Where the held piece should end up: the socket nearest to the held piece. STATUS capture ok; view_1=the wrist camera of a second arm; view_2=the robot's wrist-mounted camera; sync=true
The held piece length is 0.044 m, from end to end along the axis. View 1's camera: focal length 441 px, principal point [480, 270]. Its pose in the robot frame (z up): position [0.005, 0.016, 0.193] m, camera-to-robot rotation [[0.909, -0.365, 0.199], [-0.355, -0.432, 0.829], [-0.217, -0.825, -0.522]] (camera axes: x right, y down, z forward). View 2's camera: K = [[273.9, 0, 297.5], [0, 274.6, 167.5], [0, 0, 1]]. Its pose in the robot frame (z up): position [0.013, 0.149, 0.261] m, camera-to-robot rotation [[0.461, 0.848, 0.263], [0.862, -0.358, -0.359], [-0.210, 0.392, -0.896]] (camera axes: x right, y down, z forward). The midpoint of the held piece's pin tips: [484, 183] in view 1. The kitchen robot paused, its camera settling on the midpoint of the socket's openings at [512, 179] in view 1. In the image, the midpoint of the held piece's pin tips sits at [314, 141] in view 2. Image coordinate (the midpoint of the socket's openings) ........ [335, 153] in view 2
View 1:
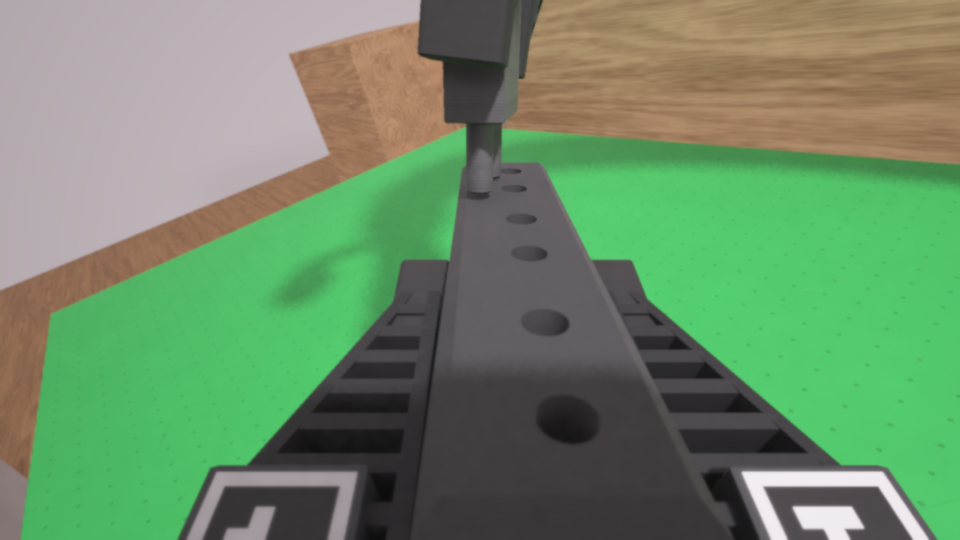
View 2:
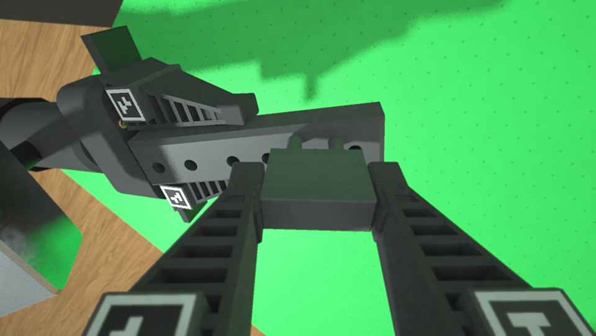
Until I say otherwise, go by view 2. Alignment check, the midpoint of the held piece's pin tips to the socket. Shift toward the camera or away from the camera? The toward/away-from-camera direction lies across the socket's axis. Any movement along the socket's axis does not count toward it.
away
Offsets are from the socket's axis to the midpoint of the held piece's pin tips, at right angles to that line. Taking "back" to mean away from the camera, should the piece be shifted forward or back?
back
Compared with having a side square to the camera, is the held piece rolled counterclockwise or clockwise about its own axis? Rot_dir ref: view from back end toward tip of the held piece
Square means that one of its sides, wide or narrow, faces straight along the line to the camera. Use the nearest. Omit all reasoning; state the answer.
clockwise
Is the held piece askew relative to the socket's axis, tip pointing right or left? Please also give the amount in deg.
4° left
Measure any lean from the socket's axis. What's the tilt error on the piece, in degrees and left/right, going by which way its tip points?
4° left
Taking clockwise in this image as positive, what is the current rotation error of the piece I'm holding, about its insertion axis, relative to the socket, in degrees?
+9°
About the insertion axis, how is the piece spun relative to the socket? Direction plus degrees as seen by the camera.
CW 9°
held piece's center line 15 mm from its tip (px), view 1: [485, 121]
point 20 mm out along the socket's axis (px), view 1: [514, 100]
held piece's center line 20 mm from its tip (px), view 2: [315, 169]
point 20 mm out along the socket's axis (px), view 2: [335, 182]
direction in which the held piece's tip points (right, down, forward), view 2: [0.03, -0.58, 0.82]
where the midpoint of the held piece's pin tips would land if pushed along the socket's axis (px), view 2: [315, 140]
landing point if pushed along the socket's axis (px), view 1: [484, 187]
